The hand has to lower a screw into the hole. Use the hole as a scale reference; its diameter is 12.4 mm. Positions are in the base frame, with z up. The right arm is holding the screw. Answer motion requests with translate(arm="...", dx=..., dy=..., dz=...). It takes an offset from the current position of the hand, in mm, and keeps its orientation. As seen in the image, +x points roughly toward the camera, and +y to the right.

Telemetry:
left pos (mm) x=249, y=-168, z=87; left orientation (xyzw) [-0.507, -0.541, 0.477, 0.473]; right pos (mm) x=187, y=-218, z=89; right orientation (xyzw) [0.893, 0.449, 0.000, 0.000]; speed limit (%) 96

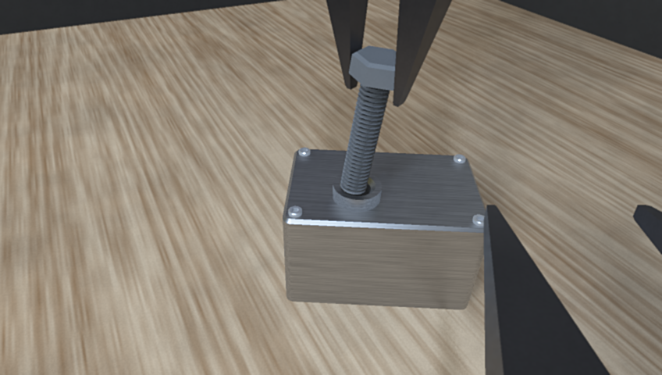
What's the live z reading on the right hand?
89
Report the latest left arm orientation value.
[-0.507, -0.541, 0.477, 0.473]
